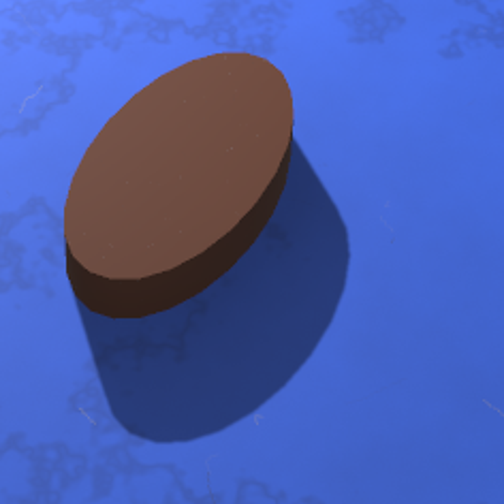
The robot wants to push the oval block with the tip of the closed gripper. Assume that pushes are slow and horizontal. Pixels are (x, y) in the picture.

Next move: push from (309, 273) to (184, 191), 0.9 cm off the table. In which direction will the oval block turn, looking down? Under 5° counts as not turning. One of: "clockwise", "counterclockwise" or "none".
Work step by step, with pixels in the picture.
In the picture, it goes mostly left.
The center of mass is at (180, 181). Projected to the push's height, it's at (180, 188).
The push's line passes through the center of mass.
Pushing left, through the center of mass, slides it with almost no turn.
Answer: none
